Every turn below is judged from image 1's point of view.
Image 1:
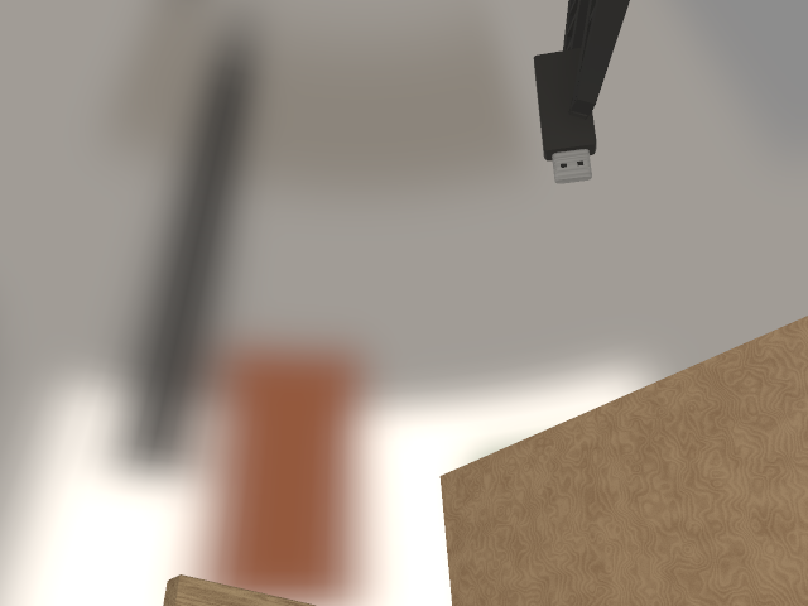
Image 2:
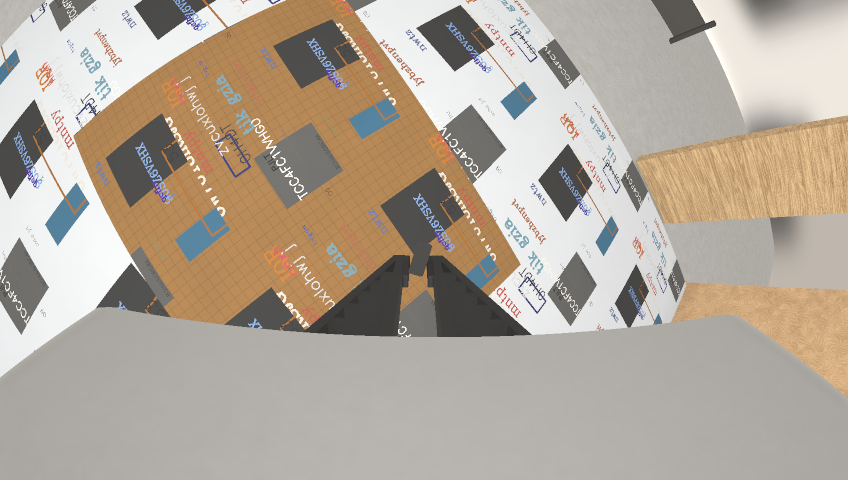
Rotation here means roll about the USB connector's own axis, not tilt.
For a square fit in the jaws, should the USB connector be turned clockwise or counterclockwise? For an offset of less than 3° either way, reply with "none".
Clockwise
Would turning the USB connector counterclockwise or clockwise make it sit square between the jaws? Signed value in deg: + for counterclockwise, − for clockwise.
-17
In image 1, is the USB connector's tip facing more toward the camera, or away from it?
Toward
